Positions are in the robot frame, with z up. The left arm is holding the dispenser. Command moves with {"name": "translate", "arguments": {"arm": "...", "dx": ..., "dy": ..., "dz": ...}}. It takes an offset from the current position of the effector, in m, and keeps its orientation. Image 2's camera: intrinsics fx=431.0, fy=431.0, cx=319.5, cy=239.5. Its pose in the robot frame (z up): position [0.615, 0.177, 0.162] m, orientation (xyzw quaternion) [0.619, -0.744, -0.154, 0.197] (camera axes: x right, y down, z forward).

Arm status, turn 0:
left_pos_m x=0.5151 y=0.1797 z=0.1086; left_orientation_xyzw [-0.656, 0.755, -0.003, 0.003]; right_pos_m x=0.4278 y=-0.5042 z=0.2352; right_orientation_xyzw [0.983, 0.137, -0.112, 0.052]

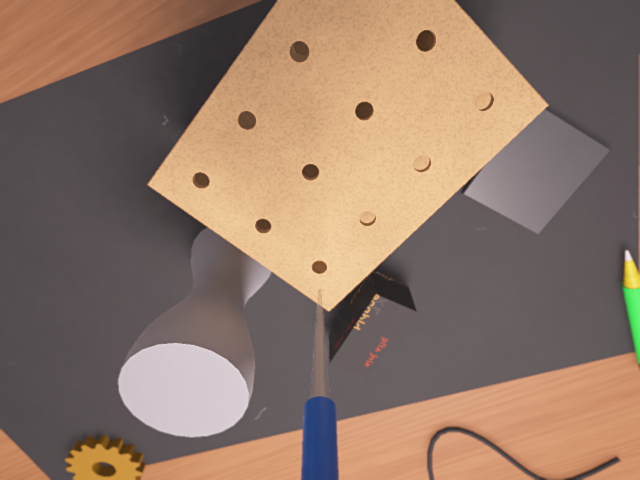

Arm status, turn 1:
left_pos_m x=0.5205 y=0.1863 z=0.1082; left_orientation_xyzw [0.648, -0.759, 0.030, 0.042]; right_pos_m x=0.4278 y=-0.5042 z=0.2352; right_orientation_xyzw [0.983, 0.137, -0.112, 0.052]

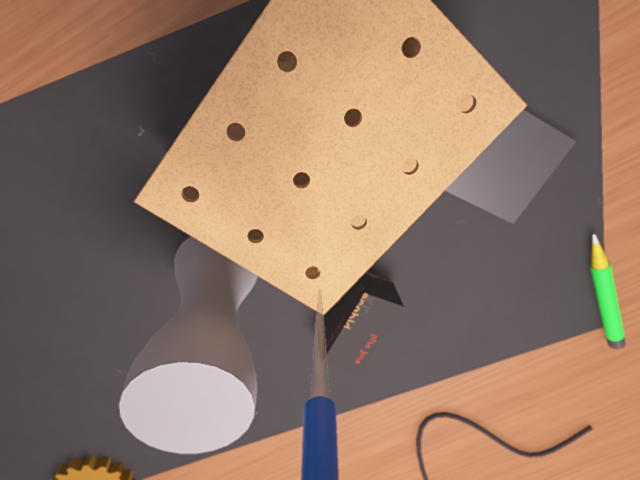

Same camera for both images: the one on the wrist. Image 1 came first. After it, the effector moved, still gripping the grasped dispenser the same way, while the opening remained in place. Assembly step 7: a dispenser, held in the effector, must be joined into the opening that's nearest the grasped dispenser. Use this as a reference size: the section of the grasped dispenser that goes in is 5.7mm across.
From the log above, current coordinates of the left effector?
x=0.5205 y=0.1863 z=0.1082
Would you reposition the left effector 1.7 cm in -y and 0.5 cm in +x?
{"name": "translate", "arguments": {"arm": "left", "dx": 0.0050, "dy": -0.0170, "dz": 0.0000}}
